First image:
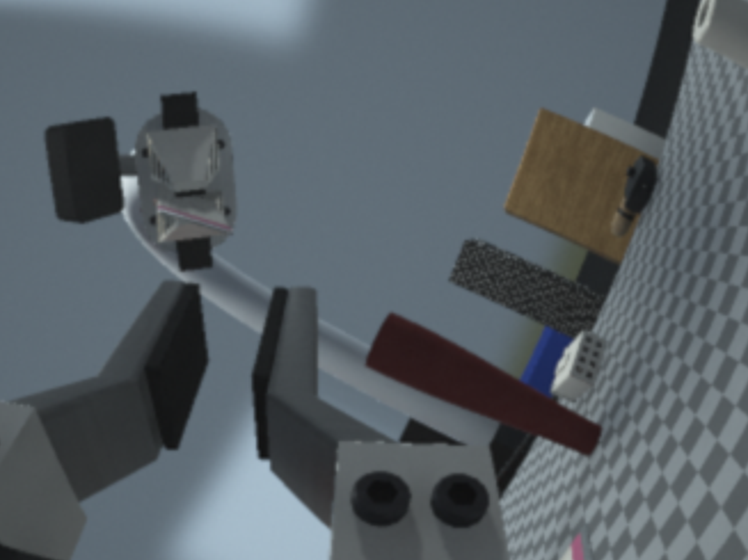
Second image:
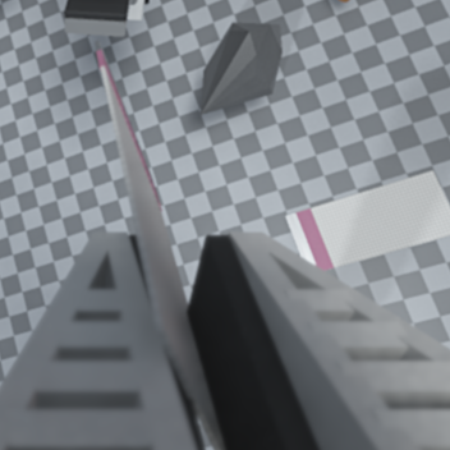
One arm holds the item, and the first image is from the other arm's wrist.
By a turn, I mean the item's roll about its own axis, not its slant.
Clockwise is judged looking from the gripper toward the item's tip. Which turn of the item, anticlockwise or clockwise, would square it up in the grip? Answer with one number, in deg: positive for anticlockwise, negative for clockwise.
-25

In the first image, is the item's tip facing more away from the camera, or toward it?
toward

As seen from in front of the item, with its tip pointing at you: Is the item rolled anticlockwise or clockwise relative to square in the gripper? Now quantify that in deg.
clockwise, 25°
